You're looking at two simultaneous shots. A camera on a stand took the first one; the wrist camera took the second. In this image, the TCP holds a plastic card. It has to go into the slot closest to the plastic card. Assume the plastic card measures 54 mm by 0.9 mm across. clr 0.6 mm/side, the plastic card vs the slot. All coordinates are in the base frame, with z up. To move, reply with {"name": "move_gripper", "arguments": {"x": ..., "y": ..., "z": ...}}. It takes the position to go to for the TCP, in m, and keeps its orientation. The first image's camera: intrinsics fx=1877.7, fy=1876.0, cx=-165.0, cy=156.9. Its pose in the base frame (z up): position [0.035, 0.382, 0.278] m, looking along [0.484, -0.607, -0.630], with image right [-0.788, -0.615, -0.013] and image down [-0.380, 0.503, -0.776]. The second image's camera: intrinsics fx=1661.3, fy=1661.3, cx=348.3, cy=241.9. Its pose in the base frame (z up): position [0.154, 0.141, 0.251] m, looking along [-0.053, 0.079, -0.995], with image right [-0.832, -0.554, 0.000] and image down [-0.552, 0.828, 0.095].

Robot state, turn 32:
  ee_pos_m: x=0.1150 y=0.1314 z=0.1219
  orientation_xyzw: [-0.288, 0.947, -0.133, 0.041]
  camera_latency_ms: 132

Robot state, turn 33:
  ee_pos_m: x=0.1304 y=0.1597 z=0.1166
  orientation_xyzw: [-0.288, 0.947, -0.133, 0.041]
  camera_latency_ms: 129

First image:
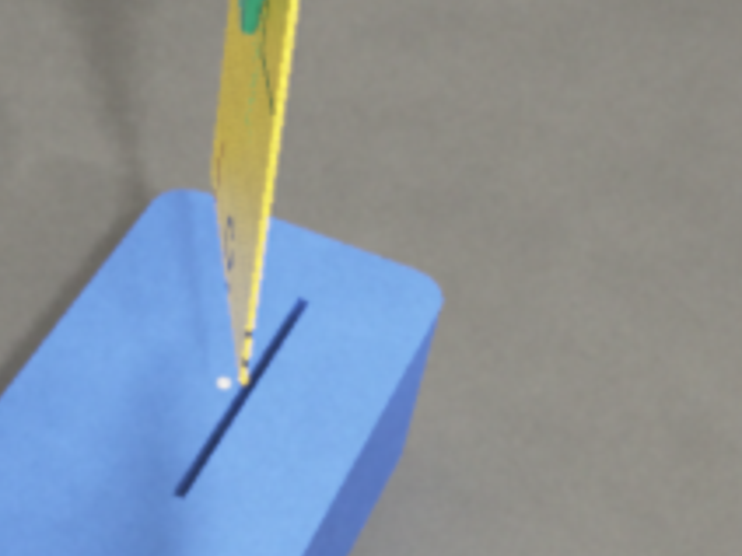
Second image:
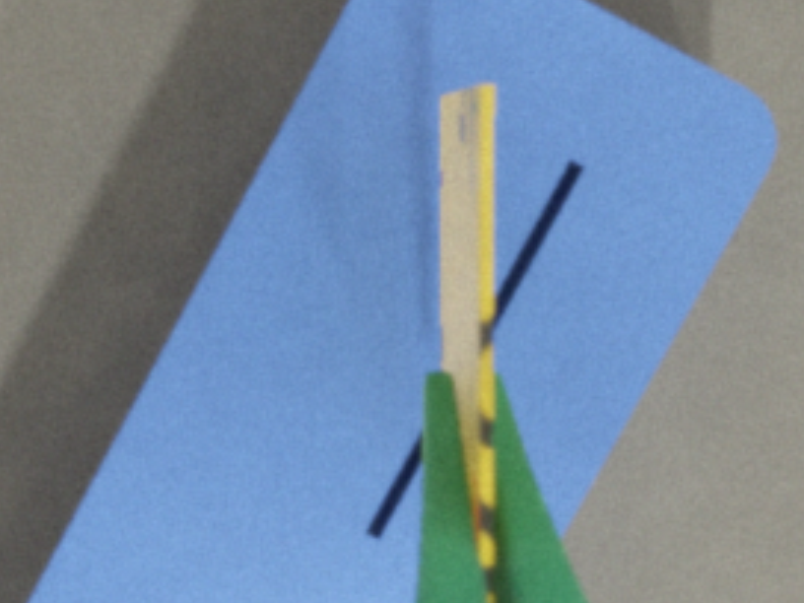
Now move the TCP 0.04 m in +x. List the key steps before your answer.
Now at x=0.1304 y=0.1597 z=0.1166
Move by x=0.0400 y=0.0000 z=0.0000
x: 0.1304 + 0.0400 = 0.1704
y: 0.1597 + 0.0000 = 0.1597
z: 0.1166 + 0.0000 = 0.1166
Answer: {"name": "move_gripper", "arguments": {"x": 0.1704, "y": 0.1597, "z": 0.1166}}

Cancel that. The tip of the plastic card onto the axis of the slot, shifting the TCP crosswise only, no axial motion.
{"name": "move_gripper", "arguments": {"x": 0.1228, "y": 0.1618, "z": 0.1166}}

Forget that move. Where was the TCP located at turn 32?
x=0.1150 y=0.1314 z=0.1219
